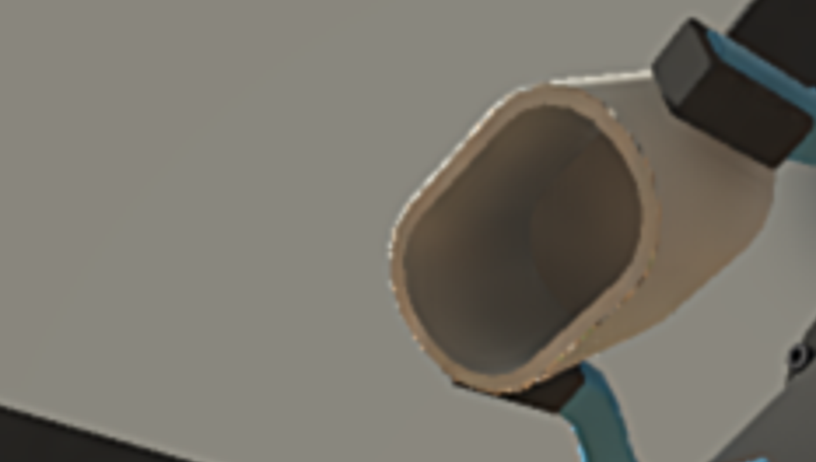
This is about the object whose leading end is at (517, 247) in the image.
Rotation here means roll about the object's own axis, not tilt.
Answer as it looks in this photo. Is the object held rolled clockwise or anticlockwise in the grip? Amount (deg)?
6° clockwise
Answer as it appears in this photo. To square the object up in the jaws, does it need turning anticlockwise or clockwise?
anticlockwise
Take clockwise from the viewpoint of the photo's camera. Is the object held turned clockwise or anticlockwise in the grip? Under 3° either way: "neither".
clockwise
